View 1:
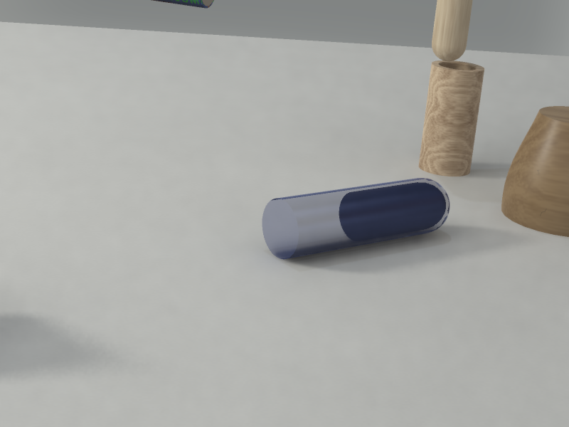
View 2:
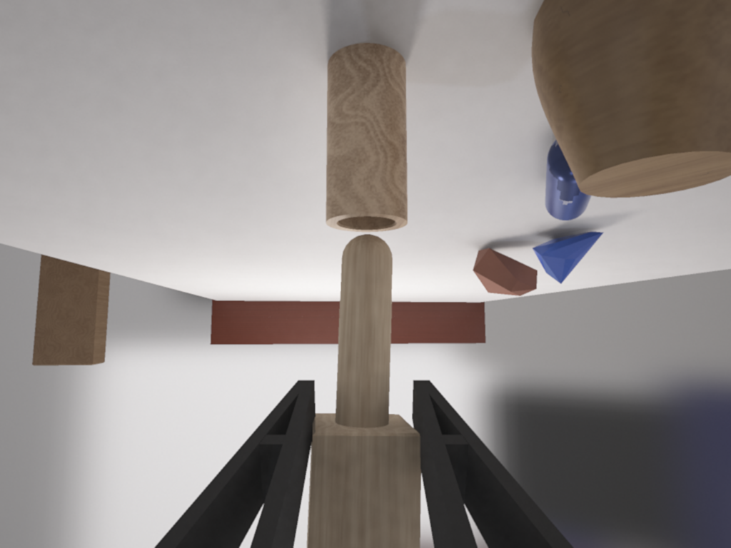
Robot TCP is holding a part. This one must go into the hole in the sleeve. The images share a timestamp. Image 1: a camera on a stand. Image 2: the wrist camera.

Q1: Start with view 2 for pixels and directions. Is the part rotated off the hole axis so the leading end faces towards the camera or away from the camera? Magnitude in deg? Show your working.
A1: Leading end at [367, 235]
50 mm back along its center line: [360, 456]
If it were straight, that would be at [368, 455]
The difference has a component of 1.2 px towards the camera
At about 1.33 px/mm, that's 1.2 / 1.33 = 0.9 mm
Its tail end leans asin(0.9 / 50) = 1° that way, so its leading end points away from the camera
Answer: 1 degree away
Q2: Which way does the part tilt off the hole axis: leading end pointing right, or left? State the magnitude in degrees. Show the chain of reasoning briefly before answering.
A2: Leading end at [367, 235]
50 mm back along its center line: [360, 456]
If it were straight, that would be at [368, 455]
The difference has a component of 7.3 px left
At about 4.51 px/mm, that's 7.3 / 4.51 = 1.6 mm
Its tail end leans asin(1.6 / 50) = 2° that way, so its leading end points right
Answer: 2 degrees right
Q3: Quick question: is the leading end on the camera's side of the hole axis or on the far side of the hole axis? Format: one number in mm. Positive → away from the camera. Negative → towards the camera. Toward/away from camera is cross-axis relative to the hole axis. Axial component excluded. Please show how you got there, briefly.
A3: View 2: leading end at [367, 235], hole at [366, 223]
View 1: leading end at [446, 60], hole at [458, 65]
Let g be the gap along the axis, d the offset away from view 2's camera, and s the offset to the right in view 2
s ≈ 0.3 mm
In view 2 it looks 2.7 mm out along the axis: 0.97 g + 0.23 d = 2.7
In view 1 it looks -4.0 mm across the axis (right is positive): -0.91 d + 0.42 s = -4.0
Solving: g = 1.7 mm, d = 4.5 mm
Answer: +4.5
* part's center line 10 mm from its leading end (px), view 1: [450, 31]
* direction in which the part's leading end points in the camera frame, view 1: [-0.09, 0.95, 0.28]
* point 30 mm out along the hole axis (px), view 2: [366, 358]
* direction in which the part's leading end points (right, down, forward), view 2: [0.03, -0.99, 0.13]
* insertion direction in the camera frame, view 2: [0.00, -0.99, 0.11]
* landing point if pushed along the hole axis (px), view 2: [367, 228]
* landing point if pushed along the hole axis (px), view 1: [446, 65]
